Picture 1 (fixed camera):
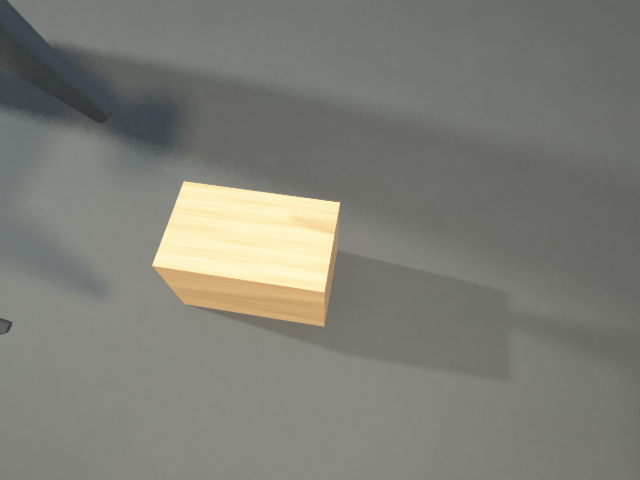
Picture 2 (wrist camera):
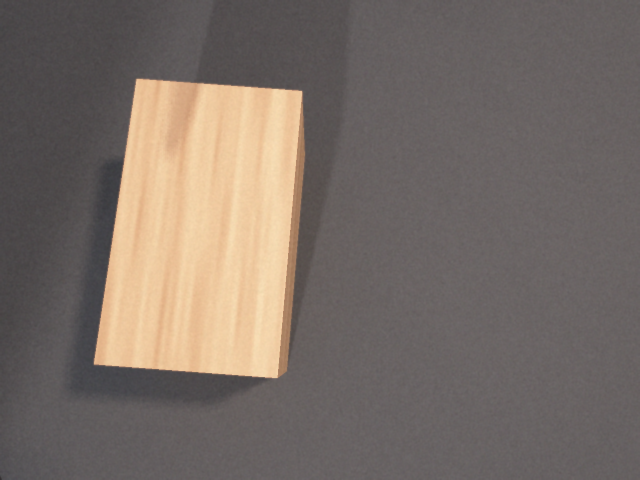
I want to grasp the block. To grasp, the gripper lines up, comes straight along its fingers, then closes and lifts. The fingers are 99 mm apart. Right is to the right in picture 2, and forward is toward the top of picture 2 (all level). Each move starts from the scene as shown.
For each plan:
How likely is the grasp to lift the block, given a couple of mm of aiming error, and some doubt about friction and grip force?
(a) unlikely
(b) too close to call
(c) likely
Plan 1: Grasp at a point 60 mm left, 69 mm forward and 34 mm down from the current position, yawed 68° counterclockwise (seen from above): a
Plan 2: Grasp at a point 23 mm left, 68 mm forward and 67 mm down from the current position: c
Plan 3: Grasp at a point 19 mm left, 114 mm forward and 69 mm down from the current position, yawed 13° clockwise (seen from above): c
